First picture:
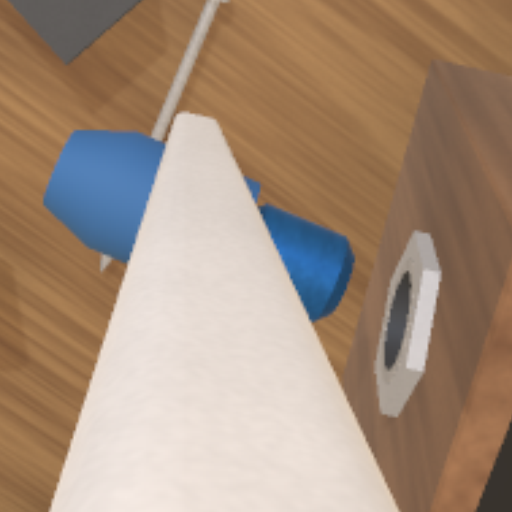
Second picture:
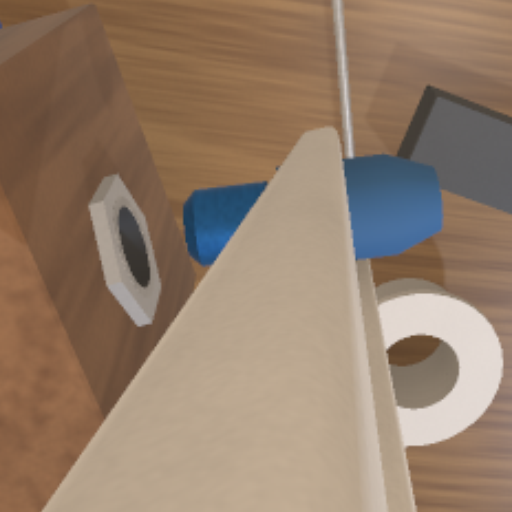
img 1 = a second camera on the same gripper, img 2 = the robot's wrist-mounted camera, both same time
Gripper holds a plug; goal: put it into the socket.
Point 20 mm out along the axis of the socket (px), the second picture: (269, 207)
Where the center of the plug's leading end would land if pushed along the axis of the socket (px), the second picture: (141, 243)
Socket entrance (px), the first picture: (397, 320)
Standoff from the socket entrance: 7.1 mm
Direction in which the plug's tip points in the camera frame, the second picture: [-0.99, 0.12, -0.11]
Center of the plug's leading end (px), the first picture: (341, 284)
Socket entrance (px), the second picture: (134, 246)

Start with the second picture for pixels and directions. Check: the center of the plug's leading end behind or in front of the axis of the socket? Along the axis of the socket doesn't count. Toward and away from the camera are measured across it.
Behind

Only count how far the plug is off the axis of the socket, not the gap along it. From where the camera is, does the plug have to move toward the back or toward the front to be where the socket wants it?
front
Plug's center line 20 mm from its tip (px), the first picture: (191, 222)
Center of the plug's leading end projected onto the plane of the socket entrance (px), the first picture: (397, 297)

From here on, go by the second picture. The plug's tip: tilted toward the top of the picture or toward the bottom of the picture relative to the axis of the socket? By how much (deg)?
9 degrees up

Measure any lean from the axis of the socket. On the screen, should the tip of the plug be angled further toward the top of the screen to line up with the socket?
No

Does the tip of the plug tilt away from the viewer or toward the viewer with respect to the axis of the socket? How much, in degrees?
5 degrees toward
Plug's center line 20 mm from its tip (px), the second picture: (322, 212)
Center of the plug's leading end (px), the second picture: (187, 229)

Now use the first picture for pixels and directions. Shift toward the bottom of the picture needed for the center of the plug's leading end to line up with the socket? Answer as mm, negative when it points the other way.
2.7

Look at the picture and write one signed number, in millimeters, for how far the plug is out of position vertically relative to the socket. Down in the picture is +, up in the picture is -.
-2.7 mm
